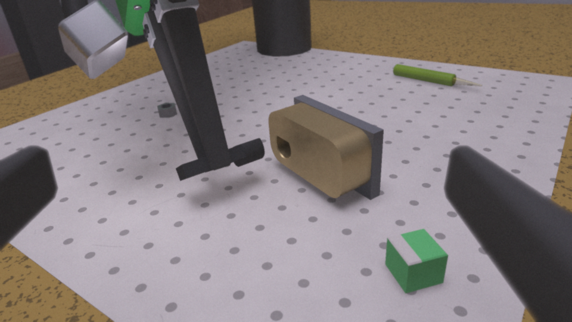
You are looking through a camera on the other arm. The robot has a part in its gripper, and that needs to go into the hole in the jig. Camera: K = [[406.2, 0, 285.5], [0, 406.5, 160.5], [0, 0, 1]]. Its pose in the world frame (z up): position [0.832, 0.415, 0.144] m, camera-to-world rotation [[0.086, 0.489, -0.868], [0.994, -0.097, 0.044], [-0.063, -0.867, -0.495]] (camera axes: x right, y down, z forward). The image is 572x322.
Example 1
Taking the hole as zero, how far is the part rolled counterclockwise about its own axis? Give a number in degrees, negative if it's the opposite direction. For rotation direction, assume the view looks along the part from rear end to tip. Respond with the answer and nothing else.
32

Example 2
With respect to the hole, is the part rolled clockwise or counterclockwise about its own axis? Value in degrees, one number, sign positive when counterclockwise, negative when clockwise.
32
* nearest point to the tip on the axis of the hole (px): [263, 153]
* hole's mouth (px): [283, 146]

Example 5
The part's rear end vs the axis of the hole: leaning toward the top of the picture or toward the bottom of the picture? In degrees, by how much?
up, 1°
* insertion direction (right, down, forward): [0.82, -0.33, 0.47]

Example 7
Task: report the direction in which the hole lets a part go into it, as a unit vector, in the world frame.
[-0.50, 0.87, 0.00]

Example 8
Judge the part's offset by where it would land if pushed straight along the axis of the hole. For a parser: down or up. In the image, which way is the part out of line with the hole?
up

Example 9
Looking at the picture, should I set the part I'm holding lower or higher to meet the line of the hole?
lower
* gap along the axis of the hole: 15.0 mm
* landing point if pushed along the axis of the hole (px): [278, 139]

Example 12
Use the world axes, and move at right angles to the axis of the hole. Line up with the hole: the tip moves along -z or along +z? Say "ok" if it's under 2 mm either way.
-z
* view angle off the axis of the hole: 62°
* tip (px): [258, 146]

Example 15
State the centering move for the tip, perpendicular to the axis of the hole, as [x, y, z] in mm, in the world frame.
[4.6, 2.6, -3.2]
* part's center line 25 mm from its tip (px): [223, 158]
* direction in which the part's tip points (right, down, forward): [0.84, -0.32, 0.45]
